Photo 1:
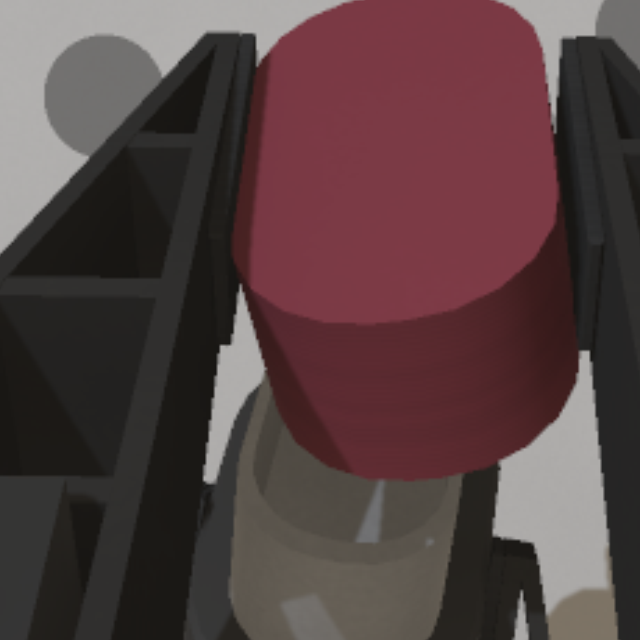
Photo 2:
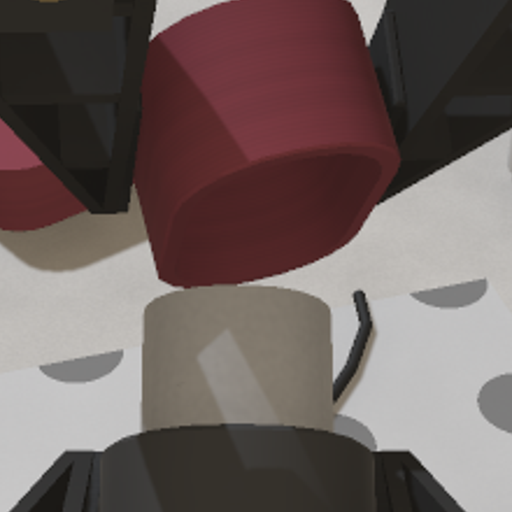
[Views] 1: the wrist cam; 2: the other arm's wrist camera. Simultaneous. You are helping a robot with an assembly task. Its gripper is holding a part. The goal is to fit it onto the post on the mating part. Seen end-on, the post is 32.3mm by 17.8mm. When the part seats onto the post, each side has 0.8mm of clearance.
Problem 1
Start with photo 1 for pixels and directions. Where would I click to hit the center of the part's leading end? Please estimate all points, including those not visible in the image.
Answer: (426, 288)

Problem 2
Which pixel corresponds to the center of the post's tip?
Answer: (365, 402)

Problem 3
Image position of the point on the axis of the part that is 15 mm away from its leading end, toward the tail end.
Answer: (396, 144)

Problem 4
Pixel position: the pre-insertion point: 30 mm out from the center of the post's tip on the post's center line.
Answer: (400, 115)

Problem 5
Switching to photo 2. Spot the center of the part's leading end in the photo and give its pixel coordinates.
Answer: (272, 225)

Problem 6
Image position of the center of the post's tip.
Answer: (237, 341)

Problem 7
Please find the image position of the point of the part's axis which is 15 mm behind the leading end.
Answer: (236, 94)

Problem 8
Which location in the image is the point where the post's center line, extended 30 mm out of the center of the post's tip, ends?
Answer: (237, 72)

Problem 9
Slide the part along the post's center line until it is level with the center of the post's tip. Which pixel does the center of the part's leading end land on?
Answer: (273, 344)

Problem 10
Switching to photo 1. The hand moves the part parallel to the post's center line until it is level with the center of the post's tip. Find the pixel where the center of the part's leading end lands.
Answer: (409, 403)

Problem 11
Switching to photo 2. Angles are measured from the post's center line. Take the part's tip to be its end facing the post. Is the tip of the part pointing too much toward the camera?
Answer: No

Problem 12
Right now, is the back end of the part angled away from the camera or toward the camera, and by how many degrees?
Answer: Toward the camera, 4 degrees

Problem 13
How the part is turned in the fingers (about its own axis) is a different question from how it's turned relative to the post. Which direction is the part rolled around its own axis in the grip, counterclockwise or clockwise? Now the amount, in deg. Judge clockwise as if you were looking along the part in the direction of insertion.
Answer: 0 deg

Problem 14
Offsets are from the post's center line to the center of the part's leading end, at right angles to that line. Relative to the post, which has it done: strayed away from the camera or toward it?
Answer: away

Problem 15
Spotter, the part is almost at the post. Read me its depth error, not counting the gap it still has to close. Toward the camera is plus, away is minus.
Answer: -0.9 mm

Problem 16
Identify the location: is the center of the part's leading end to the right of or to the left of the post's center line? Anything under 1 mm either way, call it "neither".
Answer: right

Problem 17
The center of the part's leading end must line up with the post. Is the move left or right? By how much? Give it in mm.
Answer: left, 3.7 mm

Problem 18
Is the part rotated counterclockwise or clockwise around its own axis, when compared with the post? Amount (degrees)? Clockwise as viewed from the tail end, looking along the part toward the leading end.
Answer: counterclockwise, 8 deg

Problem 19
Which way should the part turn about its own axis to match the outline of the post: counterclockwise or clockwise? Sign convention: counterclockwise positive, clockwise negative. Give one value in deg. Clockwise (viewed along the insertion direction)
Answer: -8

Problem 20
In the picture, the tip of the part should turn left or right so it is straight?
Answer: left
